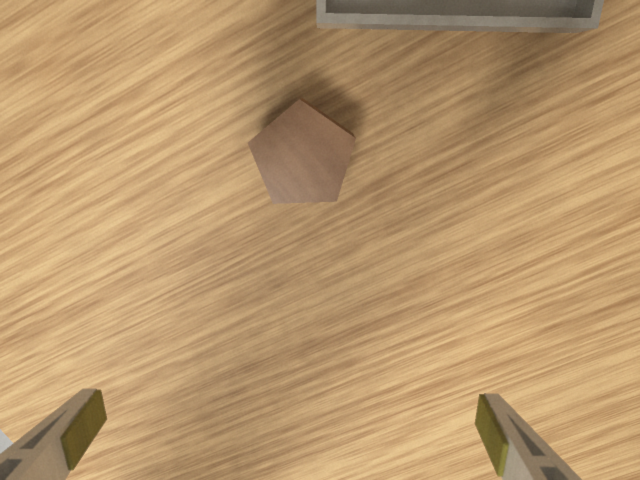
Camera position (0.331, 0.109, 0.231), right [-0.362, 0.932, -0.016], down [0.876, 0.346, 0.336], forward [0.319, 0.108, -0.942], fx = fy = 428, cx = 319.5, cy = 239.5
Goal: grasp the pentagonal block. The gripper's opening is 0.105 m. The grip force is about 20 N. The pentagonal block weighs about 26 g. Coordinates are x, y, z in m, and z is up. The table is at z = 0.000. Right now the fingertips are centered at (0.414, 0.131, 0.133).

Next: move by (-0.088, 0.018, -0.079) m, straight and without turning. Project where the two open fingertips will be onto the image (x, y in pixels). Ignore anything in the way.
(290, 112) and (556, 113)

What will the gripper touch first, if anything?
Nothing
